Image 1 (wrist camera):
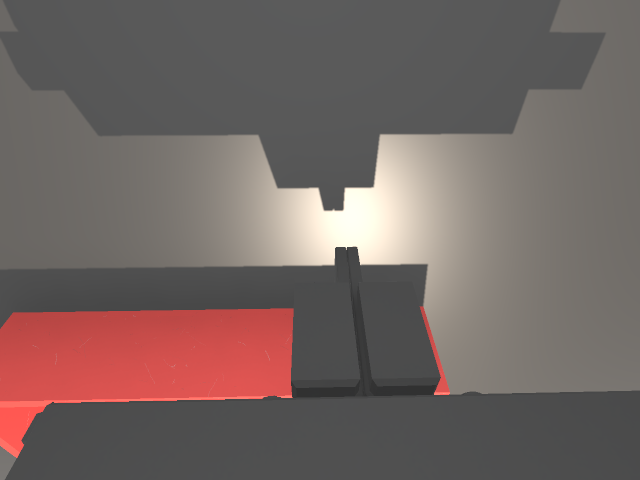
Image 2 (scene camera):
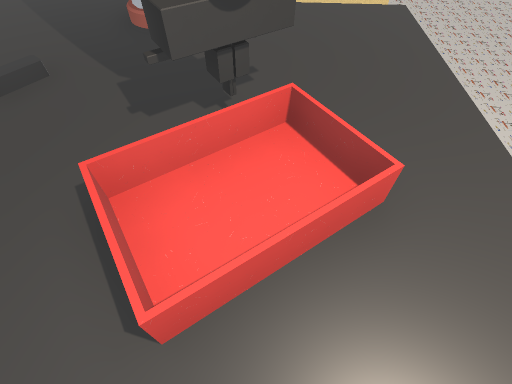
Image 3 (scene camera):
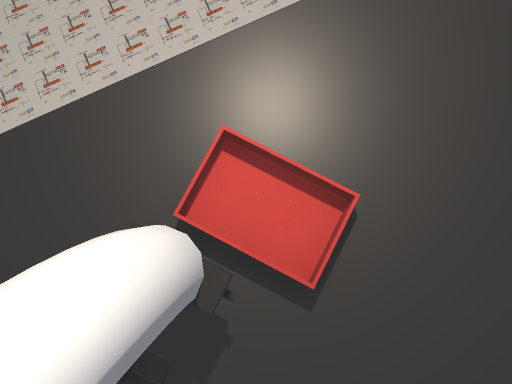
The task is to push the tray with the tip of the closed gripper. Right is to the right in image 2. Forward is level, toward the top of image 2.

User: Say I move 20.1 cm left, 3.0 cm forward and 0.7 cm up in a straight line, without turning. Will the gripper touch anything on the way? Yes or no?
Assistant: No
